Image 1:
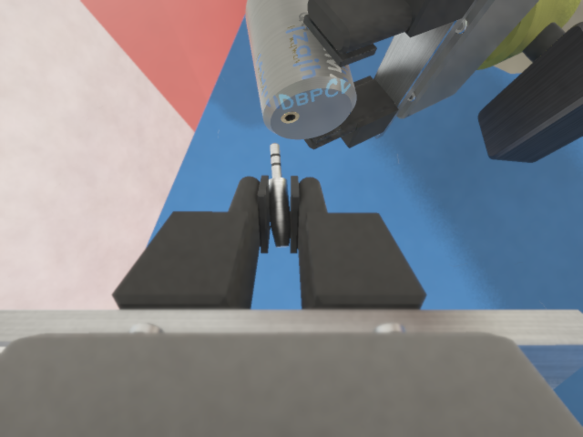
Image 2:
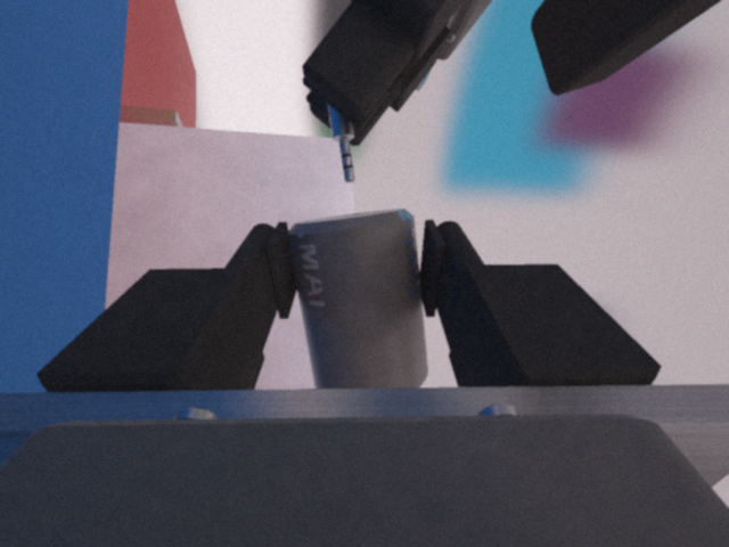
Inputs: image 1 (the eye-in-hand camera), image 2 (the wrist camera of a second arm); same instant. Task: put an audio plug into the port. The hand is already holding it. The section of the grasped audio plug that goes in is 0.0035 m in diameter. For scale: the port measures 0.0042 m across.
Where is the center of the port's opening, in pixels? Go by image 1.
[290, 117]
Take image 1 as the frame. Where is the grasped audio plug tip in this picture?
[274, 144]
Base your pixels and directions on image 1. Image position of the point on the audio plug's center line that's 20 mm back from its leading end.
[278, 197]
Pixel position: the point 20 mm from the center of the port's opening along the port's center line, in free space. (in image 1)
[299, 166]
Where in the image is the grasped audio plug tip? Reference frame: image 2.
[350, 182]
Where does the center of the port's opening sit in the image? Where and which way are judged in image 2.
[355, 213]
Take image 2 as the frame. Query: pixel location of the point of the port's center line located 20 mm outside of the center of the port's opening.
[346, 146]
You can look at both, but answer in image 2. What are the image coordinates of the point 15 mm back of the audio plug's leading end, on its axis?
[343, 134]
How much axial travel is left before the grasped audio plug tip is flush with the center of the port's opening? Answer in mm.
10.1 mm
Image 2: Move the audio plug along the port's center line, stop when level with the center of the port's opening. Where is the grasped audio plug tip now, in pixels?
[354, 213]
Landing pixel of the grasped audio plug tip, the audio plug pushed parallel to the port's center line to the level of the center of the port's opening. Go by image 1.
[270, 120]
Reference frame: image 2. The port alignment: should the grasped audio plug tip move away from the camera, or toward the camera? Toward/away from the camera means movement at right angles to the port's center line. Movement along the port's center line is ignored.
toward
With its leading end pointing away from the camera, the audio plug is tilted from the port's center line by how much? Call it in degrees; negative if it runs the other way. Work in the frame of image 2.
-5
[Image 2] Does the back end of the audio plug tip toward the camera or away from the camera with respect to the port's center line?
away
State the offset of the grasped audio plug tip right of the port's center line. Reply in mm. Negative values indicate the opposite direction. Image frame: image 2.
-0.2
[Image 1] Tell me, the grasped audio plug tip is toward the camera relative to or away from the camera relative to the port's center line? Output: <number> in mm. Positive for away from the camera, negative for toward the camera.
-1.0
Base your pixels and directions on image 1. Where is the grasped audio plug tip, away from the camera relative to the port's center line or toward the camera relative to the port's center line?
toward
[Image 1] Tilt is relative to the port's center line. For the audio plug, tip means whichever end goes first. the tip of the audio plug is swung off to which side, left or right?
right
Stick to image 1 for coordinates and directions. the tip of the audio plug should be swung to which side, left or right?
left
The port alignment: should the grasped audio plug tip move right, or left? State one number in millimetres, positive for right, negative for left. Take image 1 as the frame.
7.5
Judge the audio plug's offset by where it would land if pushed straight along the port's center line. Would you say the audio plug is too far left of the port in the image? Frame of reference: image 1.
Yes
